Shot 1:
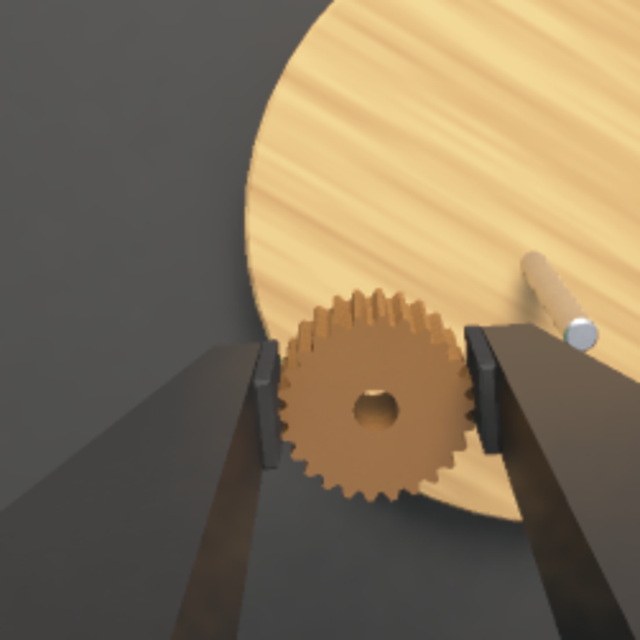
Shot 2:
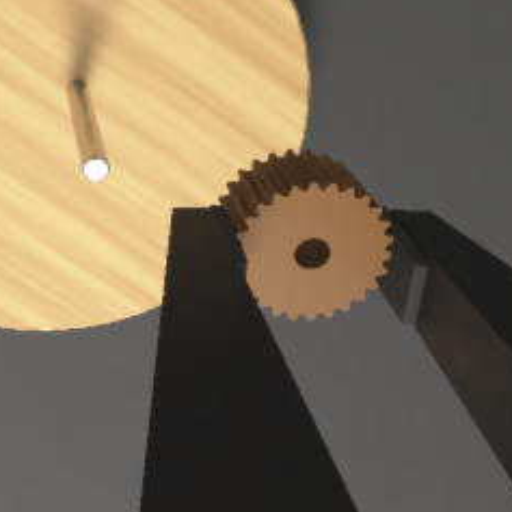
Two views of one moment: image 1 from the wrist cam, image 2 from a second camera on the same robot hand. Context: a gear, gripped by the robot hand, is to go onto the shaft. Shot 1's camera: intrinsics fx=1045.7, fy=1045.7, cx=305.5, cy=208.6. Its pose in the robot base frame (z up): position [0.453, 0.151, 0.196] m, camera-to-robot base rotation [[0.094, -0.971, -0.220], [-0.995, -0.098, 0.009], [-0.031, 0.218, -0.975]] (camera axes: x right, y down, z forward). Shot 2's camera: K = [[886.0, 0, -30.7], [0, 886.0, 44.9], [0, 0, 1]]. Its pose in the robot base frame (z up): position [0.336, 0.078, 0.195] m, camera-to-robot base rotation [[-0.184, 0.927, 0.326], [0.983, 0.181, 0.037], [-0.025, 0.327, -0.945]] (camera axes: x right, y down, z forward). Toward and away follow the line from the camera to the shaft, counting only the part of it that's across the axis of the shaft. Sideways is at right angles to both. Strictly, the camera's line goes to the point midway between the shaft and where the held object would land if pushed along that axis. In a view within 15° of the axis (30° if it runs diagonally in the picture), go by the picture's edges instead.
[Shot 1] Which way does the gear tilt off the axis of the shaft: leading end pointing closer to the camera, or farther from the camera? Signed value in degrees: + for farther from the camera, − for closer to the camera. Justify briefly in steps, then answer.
Leading end at x=373, y=375
10 mm back along its center line: x=375, y=405
If it were straight, that would be at x=375, y=405
The difference has a component of 0.0 px closer to the camera
At about 7.51 px/mm, that's 0.0 / 7.51 = 0.0 mm
Its rear end leans asin(0.0 / 10) = 0° that way
Answer: 0

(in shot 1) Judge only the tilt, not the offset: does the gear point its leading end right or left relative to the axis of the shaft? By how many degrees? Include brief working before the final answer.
Leading end at x=373, y=375
10 mm back along its center line: x=375, y=405
If it were straight, that would be at x=375, y=405
The difference has a component of 0.0 px right
At about 7.92 px/mm, that's 0.0 / 7.92 = 0.0 mm
Its rear end leans asin(0.0 / 10) = 0° that way
Answer: 0°

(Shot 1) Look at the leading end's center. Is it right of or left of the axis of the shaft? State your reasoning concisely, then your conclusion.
Leading end at x=373, y=375, shaft at x=581, y=336
Gap along the axis ≈ 12.9 mm
Pushed straight on, it lands at x=370, y=342
Its miss has a component of 200.2 px left
Scale that way ≈ 6.88 px/mm
Offset = 200.2 / 6.88 = 29.1 mm
Answer: left
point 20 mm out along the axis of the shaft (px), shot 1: x=617, y=389
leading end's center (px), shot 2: x=288, y=215
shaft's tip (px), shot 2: x=96, y=169
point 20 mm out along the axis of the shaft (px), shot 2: x=110, y=227
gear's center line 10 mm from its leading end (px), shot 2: x=308, y=248
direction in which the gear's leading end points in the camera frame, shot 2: [0.02, -0.33, 0.94]
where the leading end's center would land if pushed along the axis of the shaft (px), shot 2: x=266, y=179

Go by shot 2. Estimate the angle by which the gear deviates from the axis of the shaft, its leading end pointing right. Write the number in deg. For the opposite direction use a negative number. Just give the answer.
0

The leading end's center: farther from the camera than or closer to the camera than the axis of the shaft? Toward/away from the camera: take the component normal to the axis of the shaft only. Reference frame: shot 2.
farther
